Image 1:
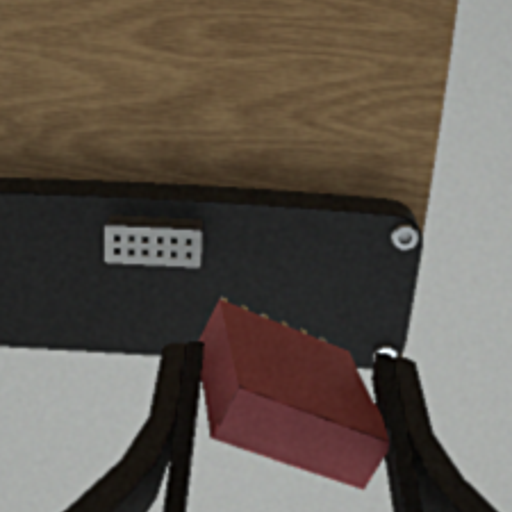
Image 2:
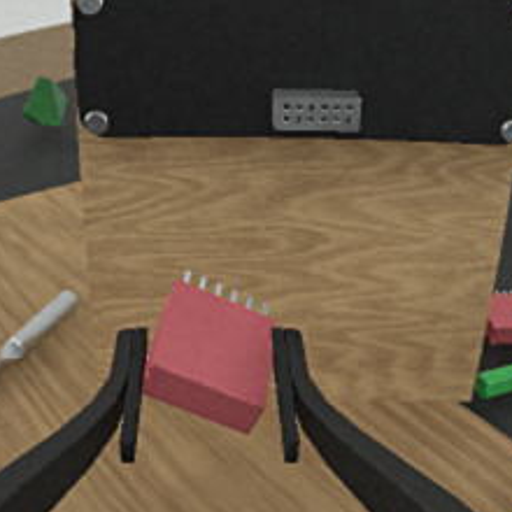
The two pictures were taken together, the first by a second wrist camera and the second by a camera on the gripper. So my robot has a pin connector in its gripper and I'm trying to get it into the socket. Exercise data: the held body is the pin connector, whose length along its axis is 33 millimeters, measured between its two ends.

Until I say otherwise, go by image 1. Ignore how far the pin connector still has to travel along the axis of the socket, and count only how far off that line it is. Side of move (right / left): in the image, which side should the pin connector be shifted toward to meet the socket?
Left

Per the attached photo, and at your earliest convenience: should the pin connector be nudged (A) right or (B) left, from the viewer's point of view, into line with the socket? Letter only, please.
B

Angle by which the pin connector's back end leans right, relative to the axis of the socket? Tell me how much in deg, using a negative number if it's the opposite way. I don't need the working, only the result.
7

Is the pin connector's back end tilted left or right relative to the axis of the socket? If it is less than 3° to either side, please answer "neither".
Right

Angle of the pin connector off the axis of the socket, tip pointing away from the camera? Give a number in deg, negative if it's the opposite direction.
6

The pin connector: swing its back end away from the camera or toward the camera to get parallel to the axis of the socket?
Away

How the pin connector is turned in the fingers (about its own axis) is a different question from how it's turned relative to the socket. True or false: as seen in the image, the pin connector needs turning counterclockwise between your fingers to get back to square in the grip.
True

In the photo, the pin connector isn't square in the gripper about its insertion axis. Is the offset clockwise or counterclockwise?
Clockwise

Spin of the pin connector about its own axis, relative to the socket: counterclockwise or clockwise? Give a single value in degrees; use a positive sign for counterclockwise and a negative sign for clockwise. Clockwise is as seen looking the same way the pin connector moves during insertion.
-23

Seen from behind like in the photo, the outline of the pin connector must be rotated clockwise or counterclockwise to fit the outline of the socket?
counterclockwise

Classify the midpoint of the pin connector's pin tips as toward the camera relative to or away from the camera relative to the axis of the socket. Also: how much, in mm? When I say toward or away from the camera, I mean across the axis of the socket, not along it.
21 mm toward
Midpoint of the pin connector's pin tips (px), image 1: [267, 330]
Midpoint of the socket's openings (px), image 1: [152, 246]
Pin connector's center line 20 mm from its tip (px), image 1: [287, 390]
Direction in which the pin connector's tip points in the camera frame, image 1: [-0.14, -0.46, 0.88]
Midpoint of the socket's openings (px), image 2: [318, 113]
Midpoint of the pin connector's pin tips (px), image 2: [223, 295]
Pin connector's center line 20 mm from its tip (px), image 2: [210, 354]
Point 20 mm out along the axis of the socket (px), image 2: [327, 137]
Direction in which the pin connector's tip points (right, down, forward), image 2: [0.13, -0.62, 0.77]
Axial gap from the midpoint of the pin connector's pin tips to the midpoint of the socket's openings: 70 mm
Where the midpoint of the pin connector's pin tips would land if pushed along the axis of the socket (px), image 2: [219, 171]
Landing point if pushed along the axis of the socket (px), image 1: [268, 184]

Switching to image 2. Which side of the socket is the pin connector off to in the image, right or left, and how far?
Left, 30 mm

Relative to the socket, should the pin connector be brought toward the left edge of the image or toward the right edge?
It should be brought toward the right edge.

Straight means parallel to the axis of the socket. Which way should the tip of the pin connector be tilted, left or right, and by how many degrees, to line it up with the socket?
Left, 8 degrees

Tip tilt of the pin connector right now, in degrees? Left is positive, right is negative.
-8°
